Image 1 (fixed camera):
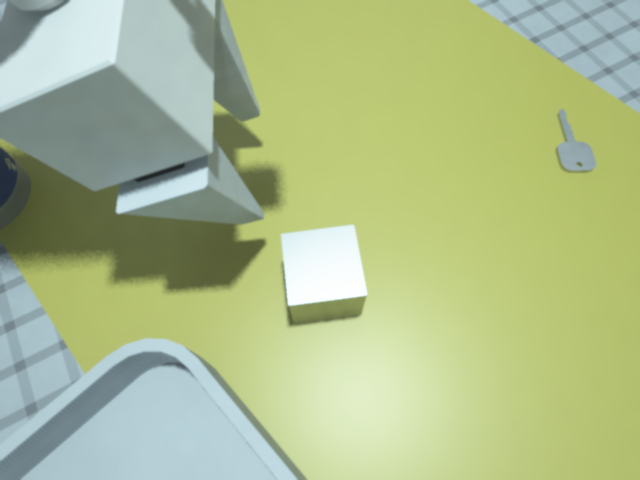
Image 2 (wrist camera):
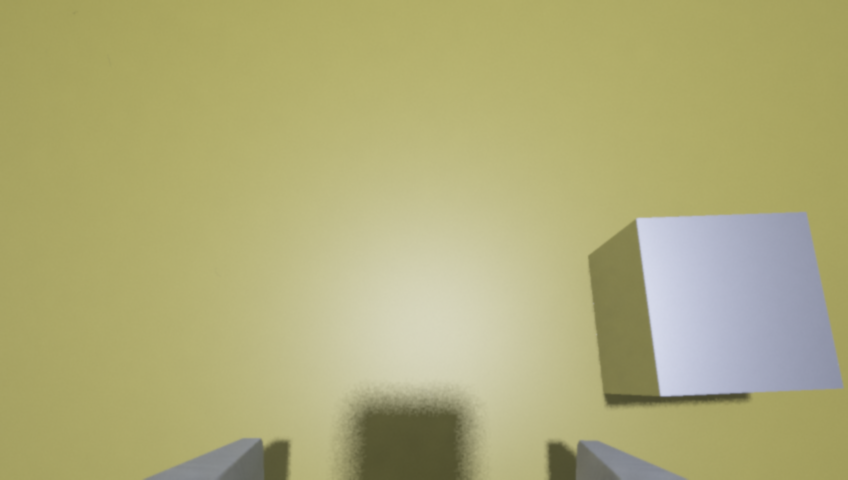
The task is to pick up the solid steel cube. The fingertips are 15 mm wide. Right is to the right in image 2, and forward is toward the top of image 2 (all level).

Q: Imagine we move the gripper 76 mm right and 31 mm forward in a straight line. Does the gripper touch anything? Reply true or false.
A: true
